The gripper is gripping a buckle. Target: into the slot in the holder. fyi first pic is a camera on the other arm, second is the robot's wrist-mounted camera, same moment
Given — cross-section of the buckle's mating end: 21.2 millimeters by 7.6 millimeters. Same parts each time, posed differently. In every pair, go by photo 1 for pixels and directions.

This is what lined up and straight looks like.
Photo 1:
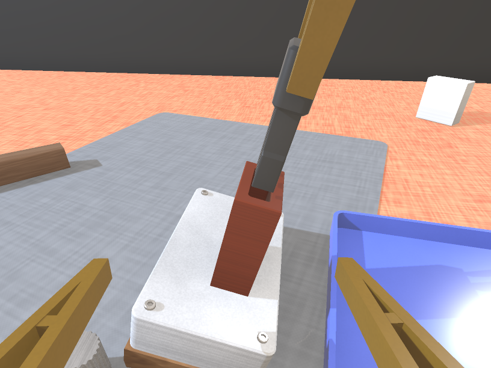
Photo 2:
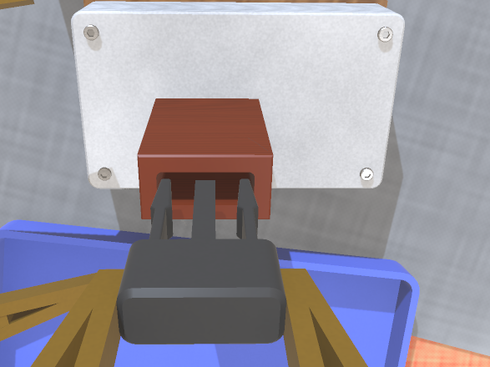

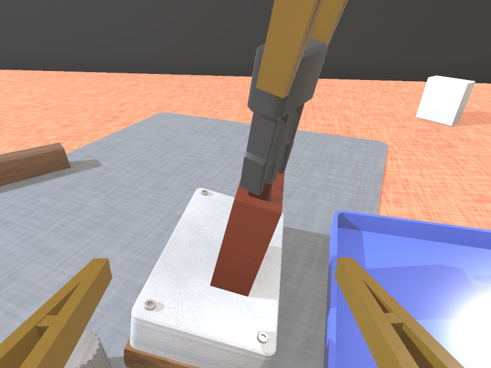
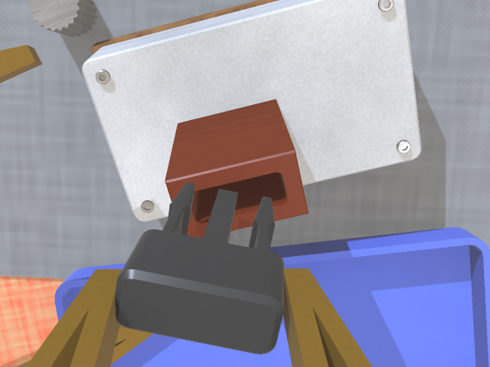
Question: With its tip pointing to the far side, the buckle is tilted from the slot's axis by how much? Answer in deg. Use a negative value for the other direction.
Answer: +6
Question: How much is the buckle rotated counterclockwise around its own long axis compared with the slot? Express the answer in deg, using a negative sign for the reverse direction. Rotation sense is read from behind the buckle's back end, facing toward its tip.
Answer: -23
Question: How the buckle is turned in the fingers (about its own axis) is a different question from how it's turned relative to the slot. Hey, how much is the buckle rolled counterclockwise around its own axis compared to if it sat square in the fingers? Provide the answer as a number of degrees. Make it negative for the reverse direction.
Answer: -9
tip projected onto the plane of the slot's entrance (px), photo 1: [260, 186]
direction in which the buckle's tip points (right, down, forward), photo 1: [-0.14, 0.74, 0.66]
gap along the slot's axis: 3.3 mm

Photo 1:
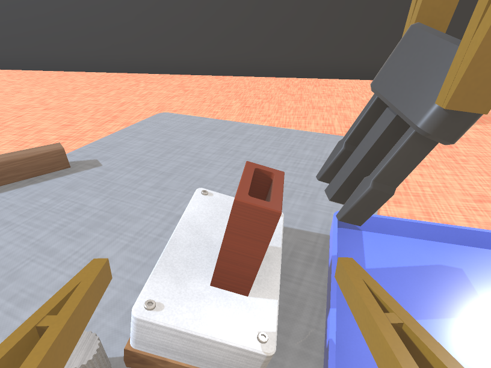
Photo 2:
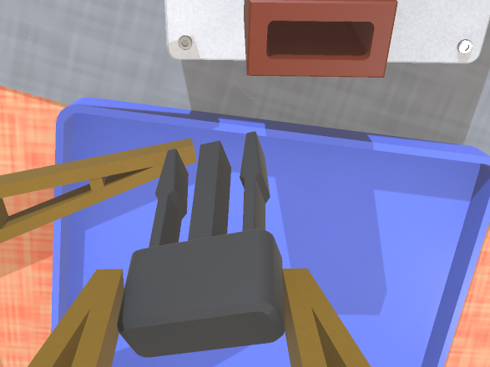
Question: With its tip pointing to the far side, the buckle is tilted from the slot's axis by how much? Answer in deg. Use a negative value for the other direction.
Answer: 0
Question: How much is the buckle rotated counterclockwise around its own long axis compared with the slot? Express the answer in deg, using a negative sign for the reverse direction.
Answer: +18
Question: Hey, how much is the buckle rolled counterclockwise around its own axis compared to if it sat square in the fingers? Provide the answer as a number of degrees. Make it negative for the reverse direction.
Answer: +19
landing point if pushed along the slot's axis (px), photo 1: [318, 234]
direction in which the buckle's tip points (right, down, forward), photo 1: [-0.39, 0.70, 0.60]
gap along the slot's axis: 13.2 mm

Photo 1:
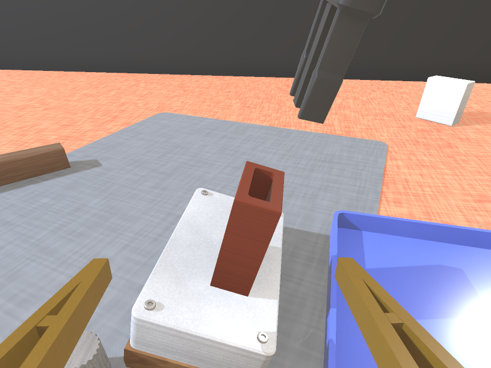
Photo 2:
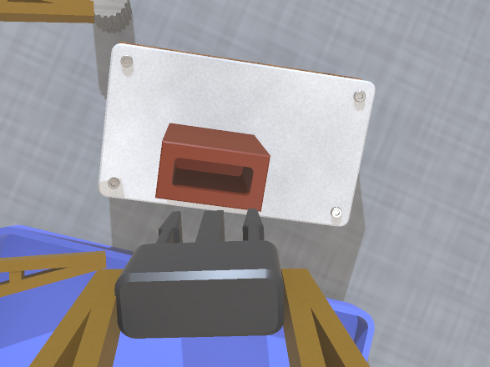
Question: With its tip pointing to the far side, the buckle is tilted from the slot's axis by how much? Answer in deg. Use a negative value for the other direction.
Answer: +5
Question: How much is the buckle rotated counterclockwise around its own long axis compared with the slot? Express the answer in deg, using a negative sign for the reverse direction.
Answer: +11
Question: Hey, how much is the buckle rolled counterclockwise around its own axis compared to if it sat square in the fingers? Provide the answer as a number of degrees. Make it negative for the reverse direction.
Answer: +3
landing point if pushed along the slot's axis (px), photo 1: [275, 187]
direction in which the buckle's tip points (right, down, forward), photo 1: [-0.22, 0.73, 0.65]
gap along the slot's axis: 29.3 mm

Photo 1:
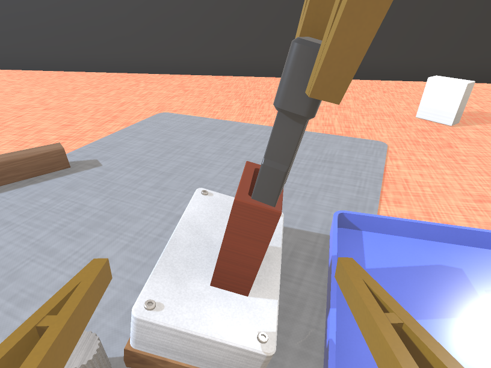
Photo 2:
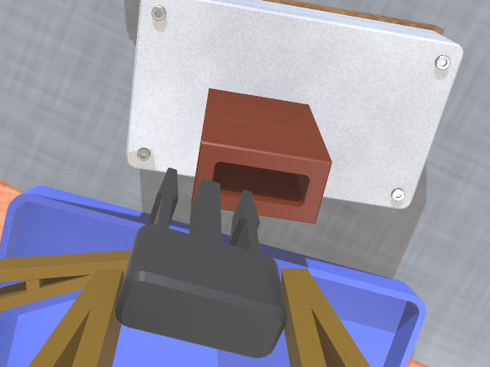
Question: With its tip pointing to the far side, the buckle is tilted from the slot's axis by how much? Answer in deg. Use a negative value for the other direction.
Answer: -2
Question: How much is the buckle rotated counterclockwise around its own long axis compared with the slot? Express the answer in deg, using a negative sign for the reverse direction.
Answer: -9
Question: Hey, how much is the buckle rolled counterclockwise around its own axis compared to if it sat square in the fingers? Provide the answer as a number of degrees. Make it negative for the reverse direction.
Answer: -18
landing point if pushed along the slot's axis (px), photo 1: [265, 202]
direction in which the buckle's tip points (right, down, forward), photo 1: [-0.23, 0.80, 0.55]
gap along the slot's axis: 5.2 mm
